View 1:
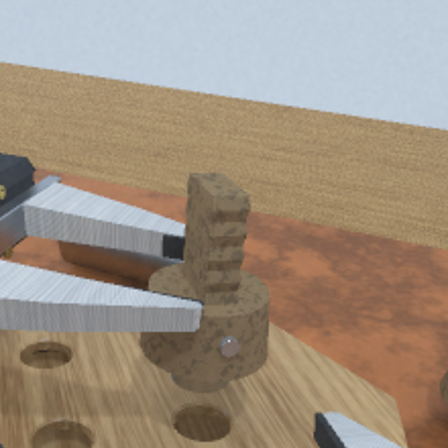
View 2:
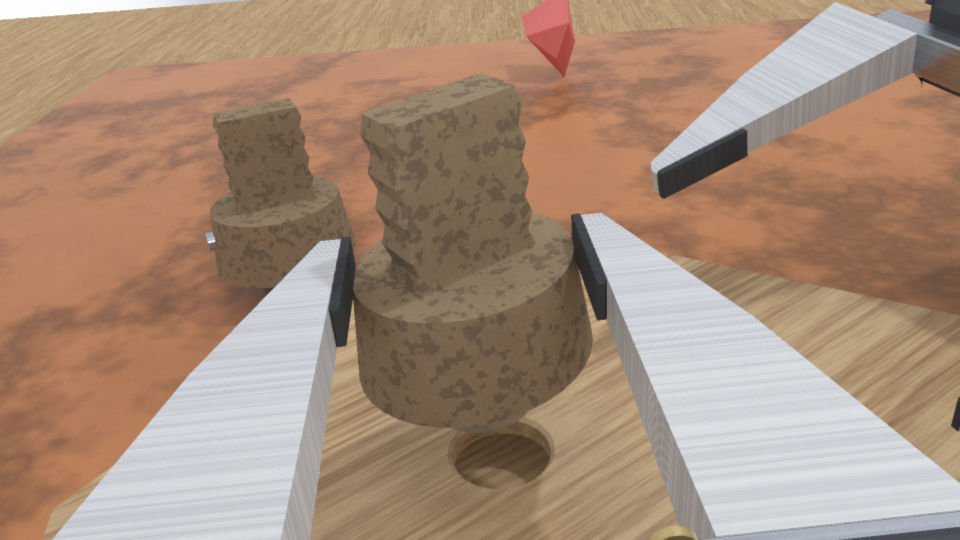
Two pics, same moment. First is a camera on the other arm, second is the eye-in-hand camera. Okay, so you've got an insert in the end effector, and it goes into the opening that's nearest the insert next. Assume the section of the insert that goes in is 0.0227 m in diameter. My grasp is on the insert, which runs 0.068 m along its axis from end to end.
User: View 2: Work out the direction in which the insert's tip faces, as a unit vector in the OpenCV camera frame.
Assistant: [0.11, 0.85, 0.52]
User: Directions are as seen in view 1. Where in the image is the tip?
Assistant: [200, 377]
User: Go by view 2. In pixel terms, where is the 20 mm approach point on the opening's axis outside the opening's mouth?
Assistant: [495, 381]
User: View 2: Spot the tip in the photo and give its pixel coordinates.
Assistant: [483, 398]
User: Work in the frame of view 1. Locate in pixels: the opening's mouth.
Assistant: [202, 421]
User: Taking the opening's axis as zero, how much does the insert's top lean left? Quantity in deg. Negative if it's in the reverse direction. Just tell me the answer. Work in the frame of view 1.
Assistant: 1
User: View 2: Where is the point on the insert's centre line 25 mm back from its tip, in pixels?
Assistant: [469, 303]
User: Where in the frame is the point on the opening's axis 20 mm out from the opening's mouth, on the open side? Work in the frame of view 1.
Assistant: [207, 378]
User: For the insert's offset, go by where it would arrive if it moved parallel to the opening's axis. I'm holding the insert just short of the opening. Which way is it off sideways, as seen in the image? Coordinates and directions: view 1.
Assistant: Left.
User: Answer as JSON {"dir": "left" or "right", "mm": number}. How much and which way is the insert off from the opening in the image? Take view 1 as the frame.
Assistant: {"dir": "left", "mm": 3}
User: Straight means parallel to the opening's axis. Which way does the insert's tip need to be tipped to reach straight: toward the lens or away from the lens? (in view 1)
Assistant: Away from the lens, by 2°.
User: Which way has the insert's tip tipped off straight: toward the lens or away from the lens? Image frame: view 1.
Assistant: Toward the lens, by 2°.
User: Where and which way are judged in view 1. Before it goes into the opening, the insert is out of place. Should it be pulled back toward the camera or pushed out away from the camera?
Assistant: Pulled back
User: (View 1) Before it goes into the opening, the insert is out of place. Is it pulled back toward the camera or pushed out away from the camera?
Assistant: Pushed out
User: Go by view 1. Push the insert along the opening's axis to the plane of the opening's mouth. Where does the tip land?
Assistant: [196, 415]
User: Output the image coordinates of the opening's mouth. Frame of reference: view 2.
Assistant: [501, 449]
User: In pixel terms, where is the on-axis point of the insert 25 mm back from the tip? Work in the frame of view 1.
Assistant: [206, 315]
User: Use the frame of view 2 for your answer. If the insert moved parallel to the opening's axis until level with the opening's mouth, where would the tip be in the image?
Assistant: [489, 460]
